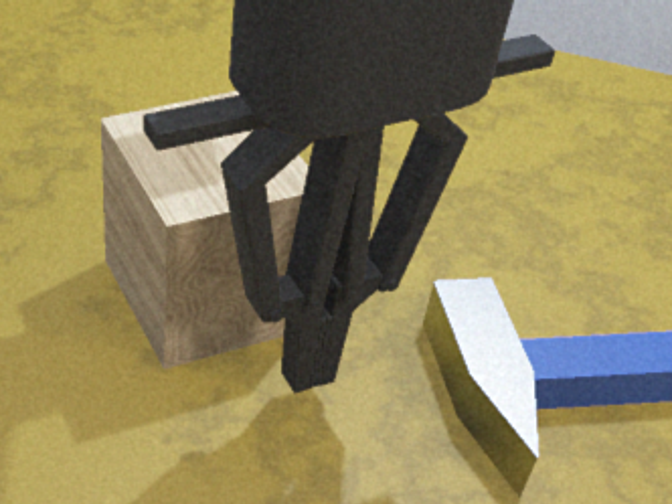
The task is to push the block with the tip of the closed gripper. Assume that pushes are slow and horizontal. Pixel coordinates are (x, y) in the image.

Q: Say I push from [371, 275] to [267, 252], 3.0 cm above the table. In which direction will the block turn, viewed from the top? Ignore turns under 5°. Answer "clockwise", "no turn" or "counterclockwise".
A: clockwise
